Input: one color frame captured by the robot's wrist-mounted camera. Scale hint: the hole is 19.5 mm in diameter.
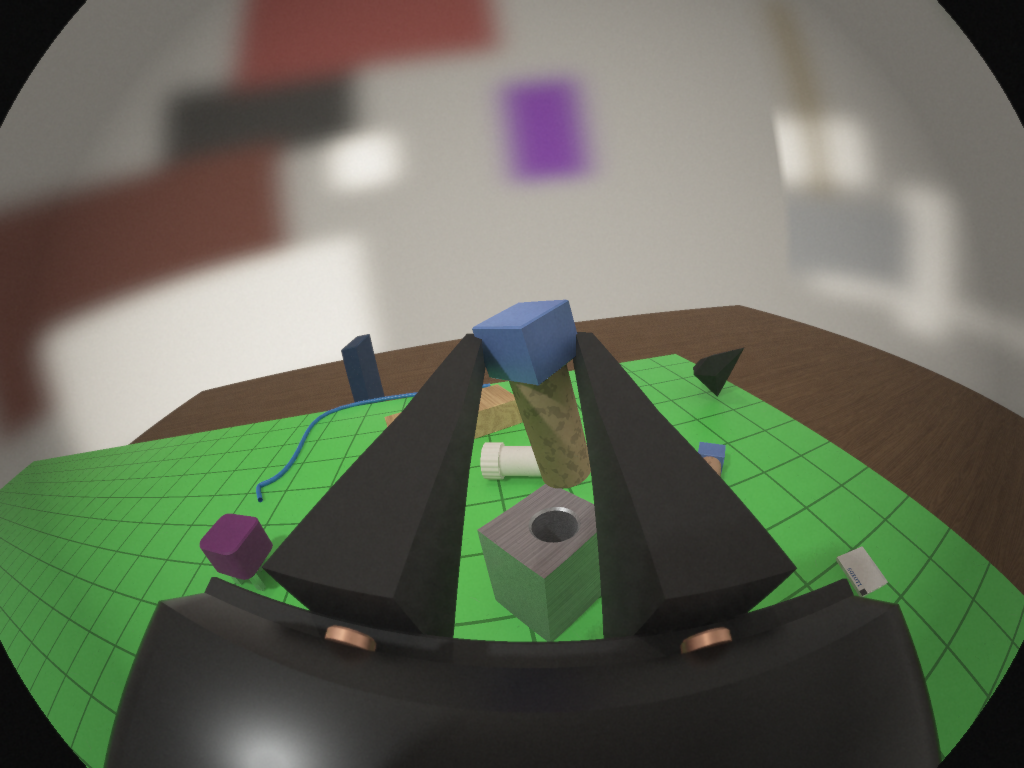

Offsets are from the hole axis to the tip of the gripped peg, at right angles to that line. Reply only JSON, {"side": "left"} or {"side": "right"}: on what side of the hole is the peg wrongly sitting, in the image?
{"side": "right"}

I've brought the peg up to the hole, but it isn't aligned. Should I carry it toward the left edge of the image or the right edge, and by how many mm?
The left edge, 5.9 mm

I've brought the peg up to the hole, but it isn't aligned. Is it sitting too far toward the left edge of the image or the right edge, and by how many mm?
The right edge, 5.9 mm

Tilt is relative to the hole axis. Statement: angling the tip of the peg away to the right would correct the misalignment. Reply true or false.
false

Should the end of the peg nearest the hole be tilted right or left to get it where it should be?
left

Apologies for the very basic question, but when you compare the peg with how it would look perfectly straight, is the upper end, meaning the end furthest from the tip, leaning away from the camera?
No

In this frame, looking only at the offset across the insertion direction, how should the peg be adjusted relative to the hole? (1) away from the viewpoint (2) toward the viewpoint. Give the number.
1

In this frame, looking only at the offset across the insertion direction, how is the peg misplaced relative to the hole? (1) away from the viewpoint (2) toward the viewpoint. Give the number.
2

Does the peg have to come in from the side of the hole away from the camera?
No
